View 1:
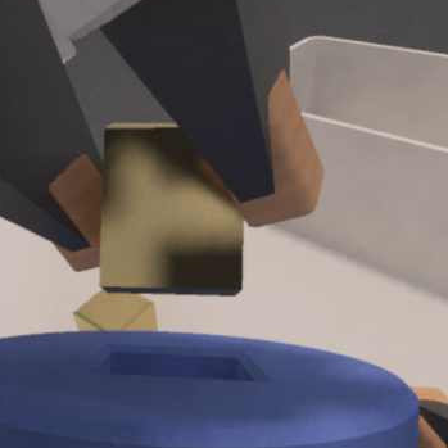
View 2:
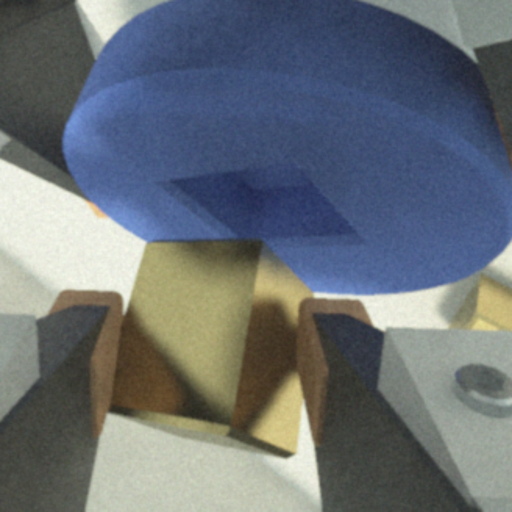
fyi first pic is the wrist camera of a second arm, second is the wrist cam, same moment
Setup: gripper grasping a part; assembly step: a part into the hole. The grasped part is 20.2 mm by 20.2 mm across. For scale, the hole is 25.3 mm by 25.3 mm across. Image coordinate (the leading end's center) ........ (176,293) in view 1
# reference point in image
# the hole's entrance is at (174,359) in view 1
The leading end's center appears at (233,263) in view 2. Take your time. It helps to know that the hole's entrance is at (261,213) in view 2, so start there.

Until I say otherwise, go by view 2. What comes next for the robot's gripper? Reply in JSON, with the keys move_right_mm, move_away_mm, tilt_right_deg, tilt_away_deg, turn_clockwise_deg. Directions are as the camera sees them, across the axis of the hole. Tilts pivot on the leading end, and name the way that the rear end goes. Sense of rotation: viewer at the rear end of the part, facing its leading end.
{"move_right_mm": 2.9, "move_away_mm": 4.3, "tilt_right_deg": -1, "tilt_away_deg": 1, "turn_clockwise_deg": -6}
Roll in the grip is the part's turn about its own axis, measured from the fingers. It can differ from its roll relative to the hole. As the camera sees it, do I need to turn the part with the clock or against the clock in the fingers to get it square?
with
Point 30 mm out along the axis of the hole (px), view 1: (183,187)
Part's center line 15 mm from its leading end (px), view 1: (179,201)
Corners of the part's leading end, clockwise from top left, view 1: (107,293), (132,290), (231,293), (235,296)
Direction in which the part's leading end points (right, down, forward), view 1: [-0.03, 1.00, -0.05]
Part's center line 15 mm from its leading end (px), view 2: (213,361)
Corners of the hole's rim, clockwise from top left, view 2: (164,185), (291,168), (358,241), (240,246)
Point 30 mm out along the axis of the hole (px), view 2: (224,395)
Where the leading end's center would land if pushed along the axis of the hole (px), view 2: (247,199)
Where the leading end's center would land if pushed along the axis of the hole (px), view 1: (173,364)
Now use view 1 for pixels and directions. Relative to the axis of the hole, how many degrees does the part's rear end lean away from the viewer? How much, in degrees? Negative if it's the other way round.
0
